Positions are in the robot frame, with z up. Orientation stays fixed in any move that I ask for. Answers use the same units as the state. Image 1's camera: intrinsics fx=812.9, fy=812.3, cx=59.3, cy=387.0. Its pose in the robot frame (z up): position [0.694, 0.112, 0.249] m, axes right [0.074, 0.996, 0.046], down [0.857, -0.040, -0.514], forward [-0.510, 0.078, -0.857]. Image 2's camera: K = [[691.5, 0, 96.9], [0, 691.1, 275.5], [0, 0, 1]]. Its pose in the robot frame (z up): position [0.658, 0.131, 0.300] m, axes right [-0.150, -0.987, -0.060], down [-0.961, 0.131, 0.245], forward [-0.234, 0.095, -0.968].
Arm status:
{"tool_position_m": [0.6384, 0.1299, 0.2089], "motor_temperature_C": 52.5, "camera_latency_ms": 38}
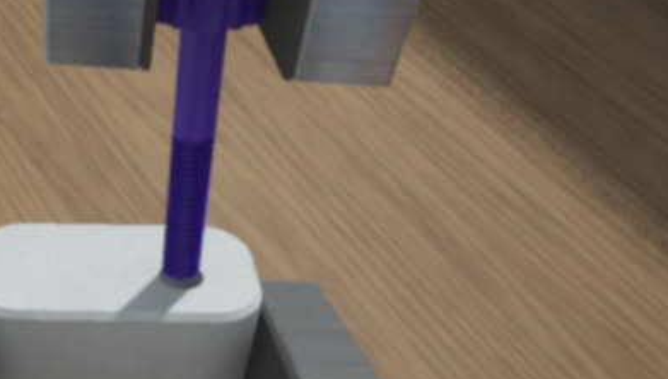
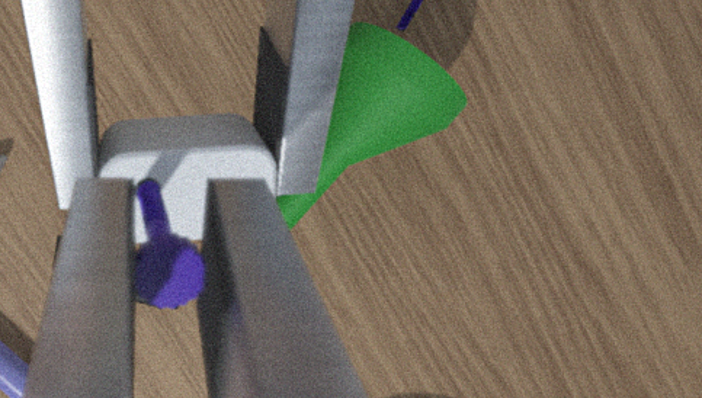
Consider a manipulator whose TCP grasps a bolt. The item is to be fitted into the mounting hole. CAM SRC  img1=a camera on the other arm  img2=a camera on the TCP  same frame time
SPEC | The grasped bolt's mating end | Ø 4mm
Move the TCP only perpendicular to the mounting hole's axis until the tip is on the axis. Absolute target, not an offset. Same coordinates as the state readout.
[0.6384, 0.1301, 0.2089]
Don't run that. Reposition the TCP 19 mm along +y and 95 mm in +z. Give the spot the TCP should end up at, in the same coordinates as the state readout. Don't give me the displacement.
[0.6384, 0.1489, 0.3039]
